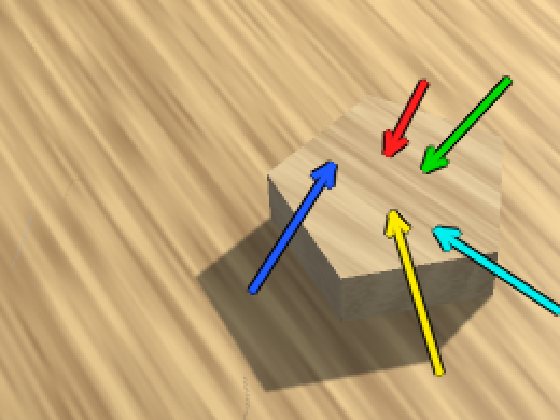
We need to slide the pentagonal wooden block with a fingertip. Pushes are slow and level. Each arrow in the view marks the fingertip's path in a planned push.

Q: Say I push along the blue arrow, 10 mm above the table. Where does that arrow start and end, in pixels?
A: From [252, 290] to [331, 165]

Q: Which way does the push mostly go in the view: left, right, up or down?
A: up

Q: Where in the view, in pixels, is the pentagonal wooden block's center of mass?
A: [395, 206]

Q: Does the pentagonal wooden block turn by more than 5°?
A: Yes.
